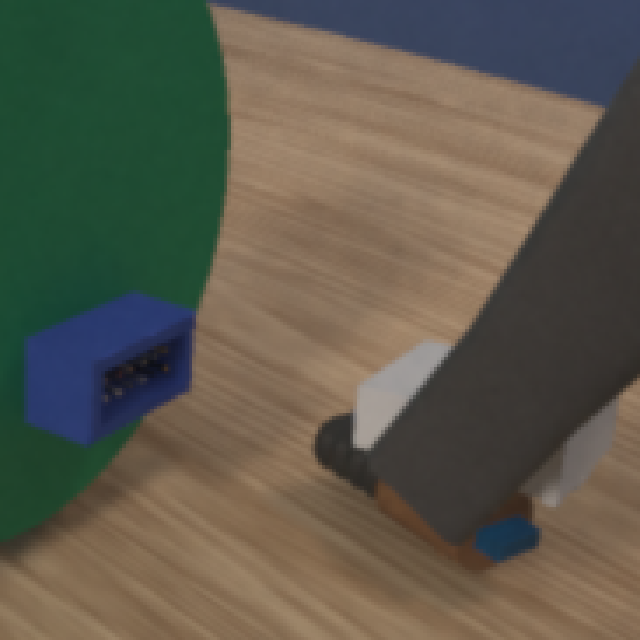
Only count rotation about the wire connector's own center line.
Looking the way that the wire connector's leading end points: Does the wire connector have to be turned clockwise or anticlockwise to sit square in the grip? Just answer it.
Anticlockwise
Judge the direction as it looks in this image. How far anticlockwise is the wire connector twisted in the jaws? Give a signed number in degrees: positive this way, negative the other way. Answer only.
-8
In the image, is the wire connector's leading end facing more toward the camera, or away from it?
Away
